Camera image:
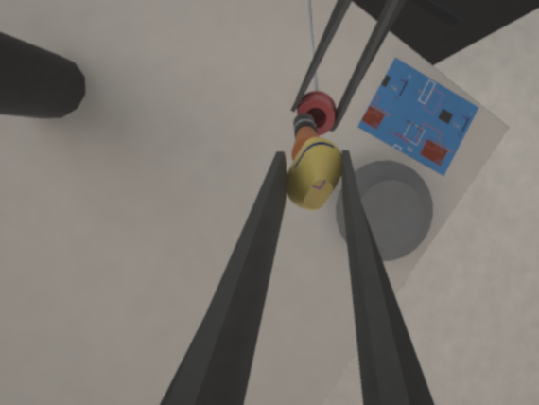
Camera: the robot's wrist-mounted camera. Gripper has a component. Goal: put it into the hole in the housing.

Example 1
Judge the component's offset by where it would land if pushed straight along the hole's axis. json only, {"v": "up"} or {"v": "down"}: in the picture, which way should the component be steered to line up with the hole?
{"v": "up"}

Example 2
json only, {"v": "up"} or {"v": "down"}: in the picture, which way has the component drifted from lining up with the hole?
{"v": "down"}

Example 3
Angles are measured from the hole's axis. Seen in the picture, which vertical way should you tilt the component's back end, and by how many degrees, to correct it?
Up, 6°

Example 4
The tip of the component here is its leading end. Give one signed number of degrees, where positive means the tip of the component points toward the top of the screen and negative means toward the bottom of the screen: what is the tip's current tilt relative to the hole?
6

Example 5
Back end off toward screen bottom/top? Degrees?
Toward screen bottom, 6°

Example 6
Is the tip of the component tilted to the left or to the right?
The tip is tilted to the left.

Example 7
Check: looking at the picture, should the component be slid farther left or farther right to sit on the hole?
Farther right

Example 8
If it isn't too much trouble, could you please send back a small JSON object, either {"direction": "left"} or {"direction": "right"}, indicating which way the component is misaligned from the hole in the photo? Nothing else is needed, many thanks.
{"direction": "left"}

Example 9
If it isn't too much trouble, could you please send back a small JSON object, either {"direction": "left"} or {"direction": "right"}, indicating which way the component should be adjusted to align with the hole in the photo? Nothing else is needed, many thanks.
{"direction": "right"}
